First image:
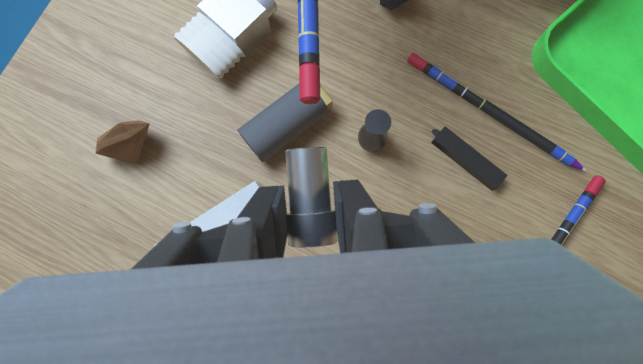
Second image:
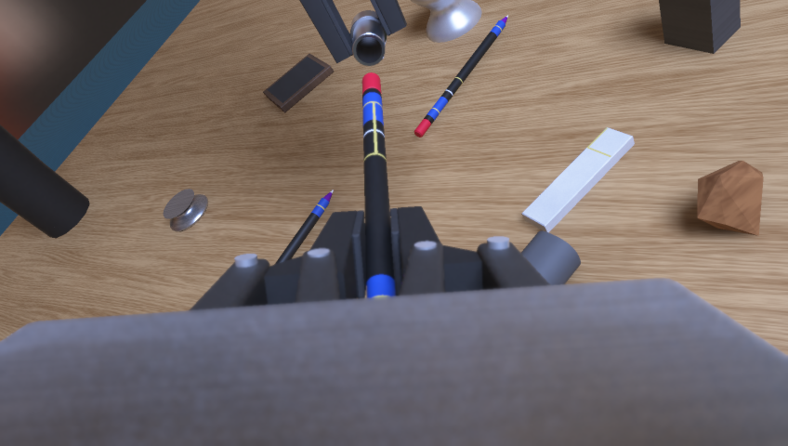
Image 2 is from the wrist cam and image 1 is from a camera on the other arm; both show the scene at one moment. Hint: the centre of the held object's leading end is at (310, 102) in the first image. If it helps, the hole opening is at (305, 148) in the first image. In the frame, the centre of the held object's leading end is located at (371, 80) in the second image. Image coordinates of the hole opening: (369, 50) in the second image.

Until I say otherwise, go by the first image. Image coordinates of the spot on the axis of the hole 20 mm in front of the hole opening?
(301, 94)
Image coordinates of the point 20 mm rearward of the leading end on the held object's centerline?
(309, 51)
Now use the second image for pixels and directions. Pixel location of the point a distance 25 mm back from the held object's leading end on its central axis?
(372, 109)
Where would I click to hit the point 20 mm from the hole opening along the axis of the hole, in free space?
(369, 65)
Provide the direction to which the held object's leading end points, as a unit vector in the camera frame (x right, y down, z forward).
[-0.05, -0.67, 0.74]
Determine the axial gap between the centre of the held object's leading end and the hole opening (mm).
18.0
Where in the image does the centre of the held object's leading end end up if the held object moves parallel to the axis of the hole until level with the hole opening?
(370, 66)
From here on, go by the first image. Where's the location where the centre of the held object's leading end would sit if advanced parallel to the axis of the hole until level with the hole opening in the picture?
(313, 149)
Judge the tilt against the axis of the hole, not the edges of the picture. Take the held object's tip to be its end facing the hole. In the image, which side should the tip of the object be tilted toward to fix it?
Right
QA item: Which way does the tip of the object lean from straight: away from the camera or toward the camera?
The tip leans 7° toward the camera.
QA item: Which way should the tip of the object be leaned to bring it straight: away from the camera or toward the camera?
The tip should be leaned 7° away from the camera.
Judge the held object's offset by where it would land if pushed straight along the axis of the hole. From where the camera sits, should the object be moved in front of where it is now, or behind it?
in front
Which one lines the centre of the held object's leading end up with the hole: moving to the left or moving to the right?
Left
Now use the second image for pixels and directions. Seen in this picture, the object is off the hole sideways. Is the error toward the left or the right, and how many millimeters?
Toward the right, 0.7 mm
